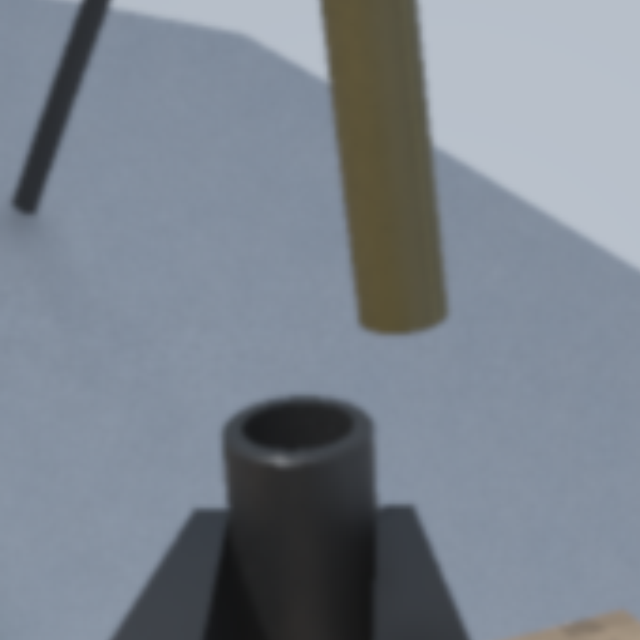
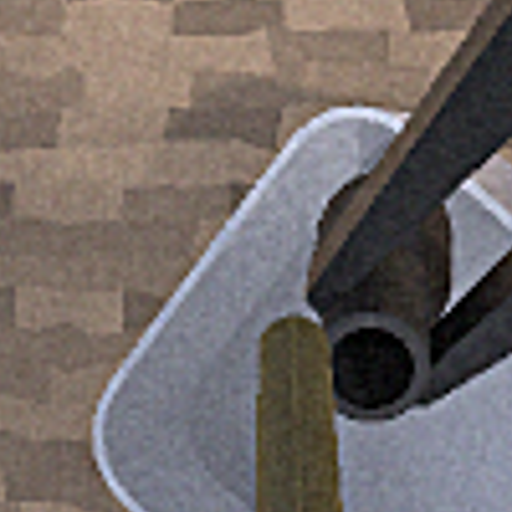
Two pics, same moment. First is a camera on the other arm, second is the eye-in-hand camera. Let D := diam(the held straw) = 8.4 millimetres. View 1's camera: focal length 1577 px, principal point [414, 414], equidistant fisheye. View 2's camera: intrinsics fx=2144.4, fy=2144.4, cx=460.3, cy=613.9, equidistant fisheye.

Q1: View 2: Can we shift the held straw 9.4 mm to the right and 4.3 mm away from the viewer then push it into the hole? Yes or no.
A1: No. Swing the held straw's rear end 5 deg to the left, pivoting on its tip. Then make that move, and push it straight in.
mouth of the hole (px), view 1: [297, 425]
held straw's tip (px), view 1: [403, 316]
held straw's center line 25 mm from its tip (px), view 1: [374, 53]
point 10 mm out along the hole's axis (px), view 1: [291, 326]
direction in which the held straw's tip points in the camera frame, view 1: [0.10, 0.89, 0.46]
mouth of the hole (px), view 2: [370, 368]
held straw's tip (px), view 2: [293, 349]
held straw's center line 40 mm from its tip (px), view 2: [298, 486]
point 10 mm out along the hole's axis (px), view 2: [367, 396]
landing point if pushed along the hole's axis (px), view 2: [299, 323]
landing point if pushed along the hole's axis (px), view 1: [406, 414]

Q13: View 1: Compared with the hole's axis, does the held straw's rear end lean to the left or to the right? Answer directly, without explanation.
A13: left

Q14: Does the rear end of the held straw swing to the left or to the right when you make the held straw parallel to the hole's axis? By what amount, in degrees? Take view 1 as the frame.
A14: right, 4 deg
